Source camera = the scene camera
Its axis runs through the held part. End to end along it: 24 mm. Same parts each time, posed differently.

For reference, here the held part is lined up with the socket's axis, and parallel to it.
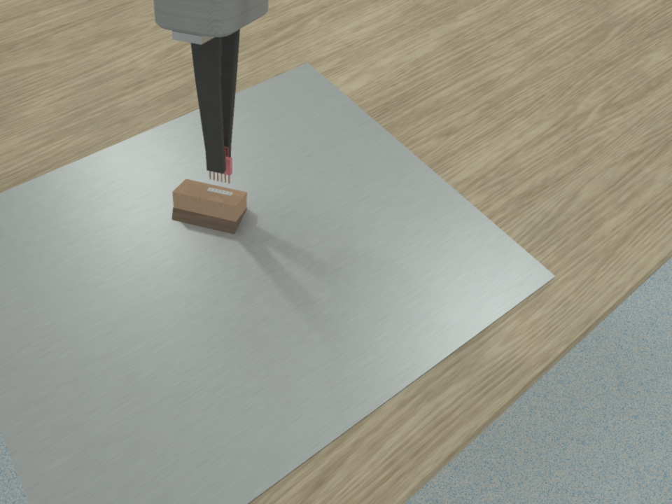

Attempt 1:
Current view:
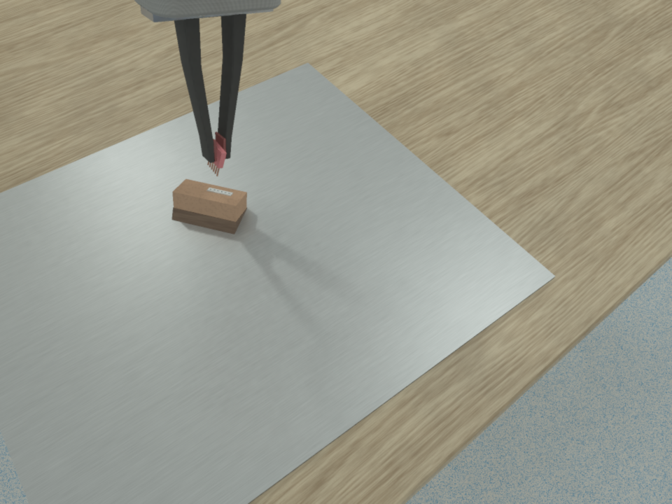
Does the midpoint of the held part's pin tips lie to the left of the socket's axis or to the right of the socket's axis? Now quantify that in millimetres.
Left, 5.9 mm
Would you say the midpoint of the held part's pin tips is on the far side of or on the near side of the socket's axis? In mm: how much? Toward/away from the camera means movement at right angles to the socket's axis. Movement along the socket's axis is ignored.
Near side, 0.9 mm
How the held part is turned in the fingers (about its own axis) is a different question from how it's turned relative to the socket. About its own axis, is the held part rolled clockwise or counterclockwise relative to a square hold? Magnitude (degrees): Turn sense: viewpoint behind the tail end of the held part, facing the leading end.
Clockwise, 2°
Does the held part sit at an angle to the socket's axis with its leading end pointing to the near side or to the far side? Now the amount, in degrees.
Far side, 2°
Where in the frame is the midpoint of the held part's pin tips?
[212, 170]
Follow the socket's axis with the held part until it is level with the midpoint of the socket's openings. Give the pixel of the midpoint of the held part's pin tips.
[213, 191]
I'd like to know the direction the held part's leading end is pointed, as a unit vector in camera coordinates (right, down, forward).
[-0.32, 0.77, 0.56]
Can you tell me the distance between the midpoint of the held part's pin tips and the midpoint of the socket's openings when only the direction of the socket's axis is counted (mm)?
20.8 mm

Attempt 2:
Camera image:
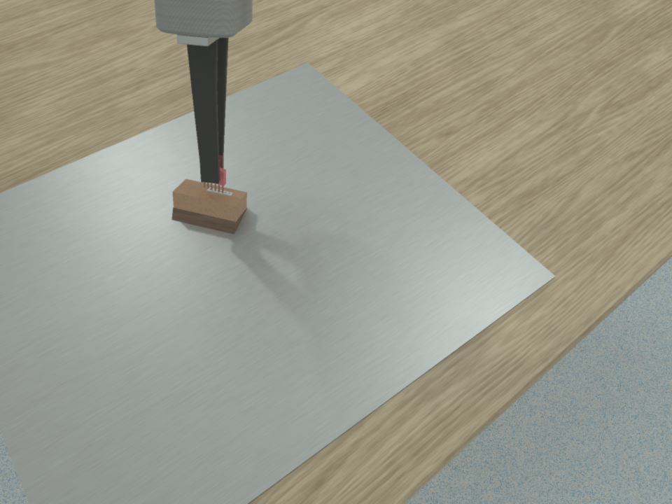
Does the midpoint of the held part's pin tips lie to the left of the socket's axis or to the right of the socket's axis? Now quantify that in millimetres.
Left, 5.3 mm
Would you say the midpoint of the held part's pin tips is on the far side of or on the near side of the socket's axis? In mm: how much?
Near side, 3.5 mm
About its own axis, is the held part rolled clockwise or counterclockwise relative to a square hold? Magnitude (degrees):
Clockwise, 15°
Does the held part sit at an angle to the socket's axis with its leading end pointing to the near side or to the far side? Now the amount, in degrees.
Far side, 7°
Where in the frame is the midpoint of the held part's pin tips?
[213, 190]
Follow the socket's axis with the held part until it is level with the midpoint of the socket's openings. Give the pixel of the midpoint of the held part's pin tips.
[213, 193]
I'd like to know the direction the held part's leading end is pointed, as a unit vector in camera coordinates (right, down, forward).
[-0.12, 0.73, 0.67]
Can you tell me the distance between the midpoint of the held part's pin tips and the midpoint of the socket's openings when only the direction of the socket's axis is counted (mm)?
3.0 mm

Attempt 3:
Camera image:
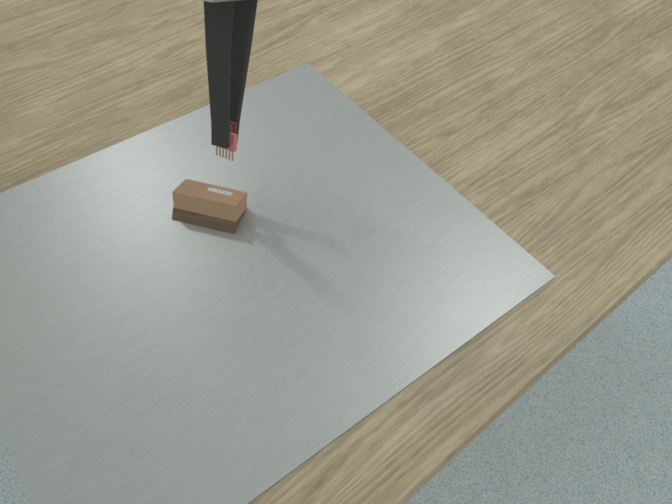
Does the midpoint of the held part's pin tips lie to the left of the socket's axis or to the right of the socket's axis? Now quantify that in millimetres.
Right, 4.4 mm
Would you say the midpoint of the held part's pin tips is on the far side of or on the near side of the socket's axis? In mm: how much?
Far side, 10.9 mm
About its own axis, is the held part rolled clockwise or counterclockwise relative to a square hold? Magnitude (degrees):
Clockwise, 11°
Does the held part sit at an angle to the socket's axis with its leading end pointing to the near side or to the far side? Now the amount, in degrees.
Near side, 6°
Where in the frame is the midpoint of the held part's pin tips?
[224, 158]
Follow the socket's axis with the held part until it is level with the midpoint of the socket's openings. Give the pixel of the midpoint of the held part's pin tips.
[224, 185]
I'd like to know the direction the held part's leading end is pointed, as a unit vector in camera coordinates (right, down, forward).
[-0.14, 0.86, 0.49]
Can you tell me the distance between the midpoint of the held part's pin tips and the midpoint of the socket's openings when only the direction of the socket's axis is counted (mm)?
26.7 mm

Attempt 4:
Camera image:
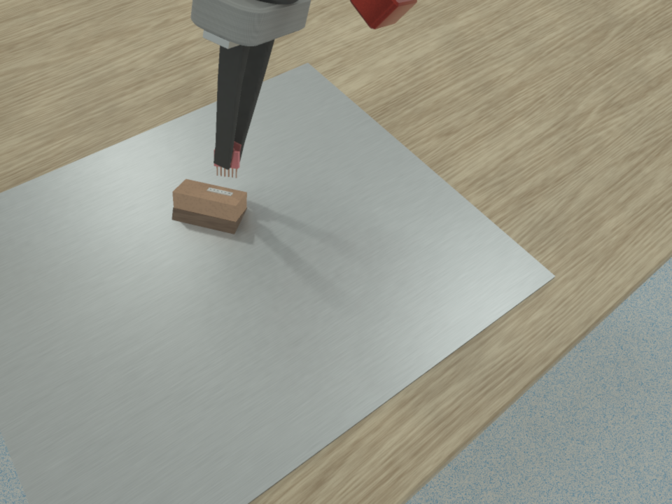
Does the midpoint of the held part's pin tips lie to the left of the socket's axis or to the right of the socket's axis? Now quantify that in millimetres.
Right, 6.2 mm
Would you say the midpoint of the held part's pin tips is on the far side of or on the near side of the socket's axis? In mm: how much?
Far side, 13.0 mm
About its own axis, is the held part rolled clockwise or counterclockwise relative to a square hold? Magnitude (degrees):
Counterclockwise, 16°
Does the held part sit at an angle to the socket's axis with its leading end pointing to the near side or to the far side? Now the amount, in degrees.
Near side, 11°
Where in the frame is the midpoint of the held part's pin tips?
[226, 176]
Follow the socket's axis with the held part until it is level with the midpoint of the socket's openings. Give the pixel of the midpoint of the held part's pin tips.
[226, 183]
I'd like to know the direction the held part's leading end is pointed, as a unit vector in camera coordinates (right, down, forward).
[-0.08, 0.91, 0.42]
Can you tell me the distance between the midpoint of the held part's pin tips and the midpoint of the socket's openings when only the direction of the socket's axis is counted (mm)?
7.3 mm

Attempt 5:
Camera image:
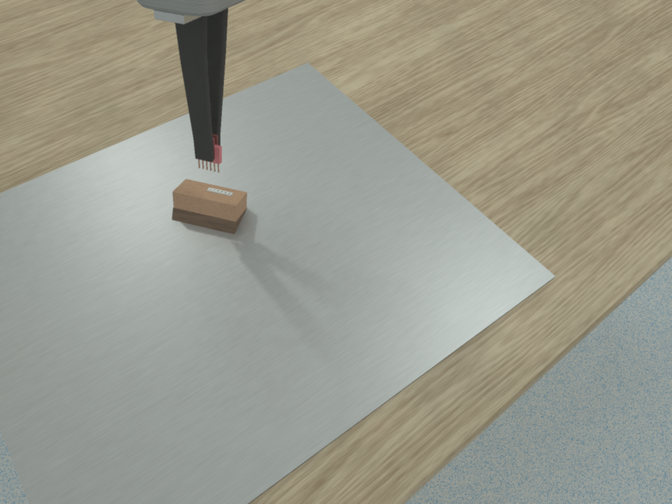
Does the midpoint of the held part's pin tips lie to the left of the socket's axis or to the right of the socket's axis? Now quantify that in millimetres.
Left, 8.9 mm
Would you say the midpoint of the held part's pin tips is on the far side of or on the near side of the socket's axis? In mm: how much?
Near side, 5.3 mm
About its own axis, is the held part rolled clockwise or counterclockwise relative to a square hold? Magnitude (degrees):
0°
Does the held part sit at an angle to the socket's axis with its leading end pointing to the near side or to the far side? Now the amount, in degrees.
0°
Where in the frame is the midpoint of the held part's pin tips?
[208, 170]
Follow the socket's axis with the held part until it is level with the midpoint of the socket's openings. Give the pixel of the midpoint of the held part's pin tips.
[209, 194]
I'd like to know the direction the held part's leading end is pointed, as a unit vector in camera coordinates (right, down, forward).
[-0.11, 0.80, 0.58]
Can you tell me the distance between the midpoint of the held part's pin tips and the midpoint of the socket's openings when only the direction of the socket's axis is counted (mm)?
23.2 mm

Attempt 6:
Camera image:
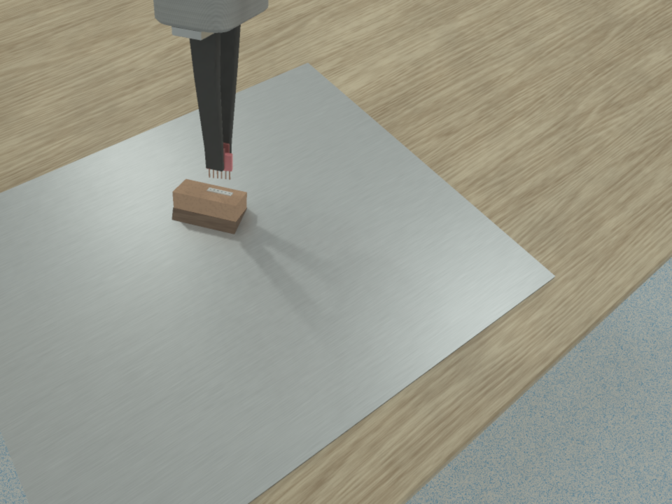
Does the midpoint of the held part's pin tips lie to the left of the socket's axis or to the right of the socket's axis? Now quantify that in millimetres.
0.0 mm
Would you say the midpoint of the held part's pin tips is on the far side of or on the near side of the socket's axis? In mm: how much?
Near side, 0.1 mm
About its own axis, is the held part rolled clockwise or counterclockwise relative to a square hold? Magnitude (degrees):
Counterclockwise, 13°
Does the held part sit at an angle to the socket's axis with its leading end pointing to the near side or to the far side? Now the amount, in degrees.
0°
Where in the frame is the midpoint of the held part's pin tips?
[219, 178]
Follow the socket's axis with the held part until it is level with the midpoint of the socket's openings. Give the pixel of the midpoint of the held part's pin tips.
[219, 191]
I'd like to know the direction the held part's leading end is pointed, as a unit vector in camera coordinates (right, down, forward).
[-0.10, 0.81, 0.58]
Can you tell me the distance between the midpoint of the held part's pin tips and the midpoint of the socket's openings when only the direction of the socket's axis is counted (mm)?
12.7 mm

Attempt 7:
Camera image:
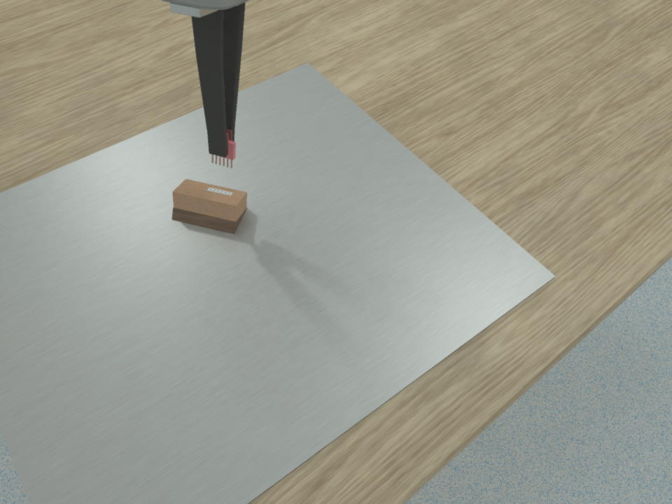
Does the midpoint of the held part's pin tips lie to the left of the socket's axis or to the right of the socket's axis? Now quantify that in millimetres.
Right, 2.1 mm
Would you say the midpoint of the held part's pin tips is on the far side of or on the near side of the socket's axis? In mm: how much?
Near side, 5.9 mm
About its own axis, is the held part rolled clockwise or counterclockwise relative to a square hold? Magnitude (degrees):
0°
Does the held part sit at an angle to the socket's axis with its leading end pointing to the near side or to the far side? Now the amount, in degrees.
Far side, 1°
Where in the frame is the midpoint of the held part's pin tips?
[221, 165]
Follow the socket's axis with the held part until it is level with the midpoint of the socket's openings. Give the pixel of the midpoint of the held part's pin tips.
[222, 194]
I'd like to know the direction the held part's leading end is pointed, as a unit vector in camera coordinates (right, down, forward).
[-0.14, 0.80, 0.59]
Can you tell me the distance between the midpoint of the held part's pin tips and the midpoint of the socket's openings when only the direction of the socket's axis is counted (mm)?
28.0 mm
